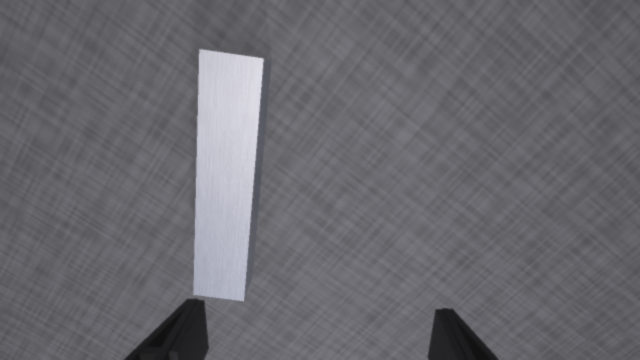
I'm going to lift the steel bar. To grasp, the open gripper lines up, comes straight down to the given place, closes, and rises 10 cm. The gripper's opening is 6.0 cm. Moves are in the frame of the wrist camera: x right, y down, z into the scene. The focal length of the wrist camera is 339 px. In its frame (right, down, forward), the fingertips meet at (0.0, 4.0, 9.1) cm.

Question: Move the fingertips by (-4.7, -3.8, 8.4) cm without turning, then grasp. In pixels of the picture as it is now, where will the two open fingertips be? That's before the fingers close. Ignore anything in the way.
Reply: (169, 182) and (285, 186)

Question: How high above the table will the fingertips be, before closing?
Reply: 1.6 cm

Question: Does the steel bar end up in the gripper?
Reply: Yes.

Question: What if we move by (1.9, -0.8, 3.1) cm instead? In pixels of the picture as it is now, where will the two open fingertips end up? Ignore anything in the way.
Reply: (288, 264) and (455, 270)

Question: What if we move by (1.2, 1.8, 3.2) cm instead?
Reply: (268, 336) and (434, 343)

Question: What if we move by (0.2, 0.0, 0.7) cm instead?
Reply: (223, 313) and (430, 321)

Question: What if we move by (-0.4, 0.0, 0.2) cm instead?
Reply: (196, 320) and (413, 328)
